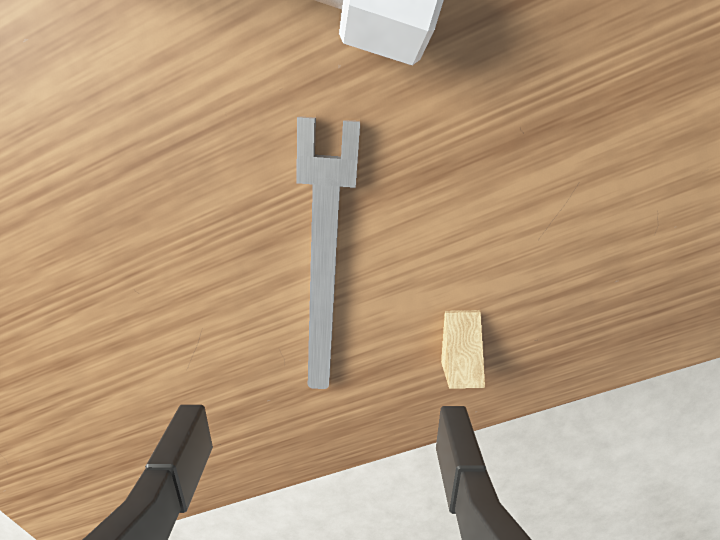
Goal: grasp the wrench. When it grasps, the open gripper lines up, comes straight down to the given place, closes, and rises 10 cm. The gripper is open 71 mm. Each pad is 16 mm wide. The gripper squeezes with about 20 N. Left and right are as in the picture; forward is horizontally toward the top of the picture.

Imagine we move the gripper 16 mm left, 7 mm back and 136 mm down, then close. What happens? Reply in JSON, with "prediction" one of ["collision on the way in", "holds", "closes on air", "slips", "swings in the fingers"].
{"prediction": "closes on air"}
